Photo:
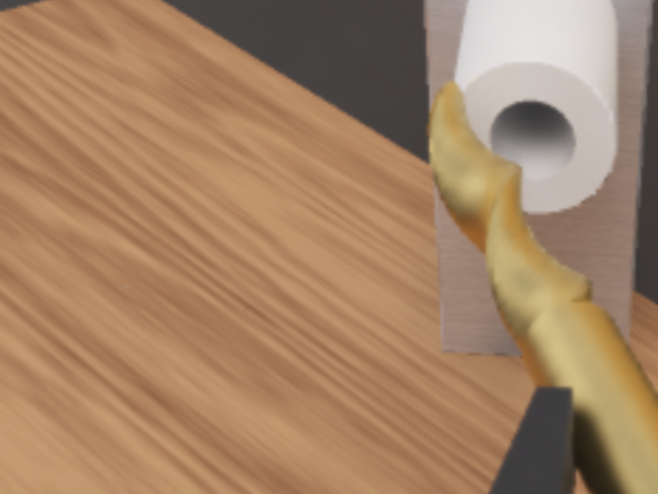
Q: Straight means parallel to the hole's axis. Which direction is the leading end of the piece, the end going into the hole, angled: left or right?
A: left
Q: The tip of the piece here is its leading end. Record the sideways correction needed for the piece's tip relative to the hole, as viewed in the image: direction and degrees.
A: Right, 18°
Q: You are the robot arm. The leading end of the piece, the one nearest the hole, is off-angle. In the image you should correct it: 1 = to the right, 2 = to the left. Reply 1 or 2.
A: 1
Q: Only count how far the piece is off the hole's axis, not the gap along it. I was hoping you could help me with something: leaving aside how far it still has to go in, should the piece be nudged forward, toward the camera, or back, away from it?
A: back
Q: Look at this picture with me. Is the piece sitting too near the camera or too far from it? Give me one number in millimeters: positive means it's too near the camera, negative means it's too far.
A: +1.2 mm
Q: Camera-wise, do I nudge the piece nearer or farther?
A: farther
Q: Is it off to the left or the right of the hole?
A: left
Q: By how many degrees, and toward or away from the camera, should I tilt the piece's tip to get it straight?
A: 5 degrees, toward the camera.
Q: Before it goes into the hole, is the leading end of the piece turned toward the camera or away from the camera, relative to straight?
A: away
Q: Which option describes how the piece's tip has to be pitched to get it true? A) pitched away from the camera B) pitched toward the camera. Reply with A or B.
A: B
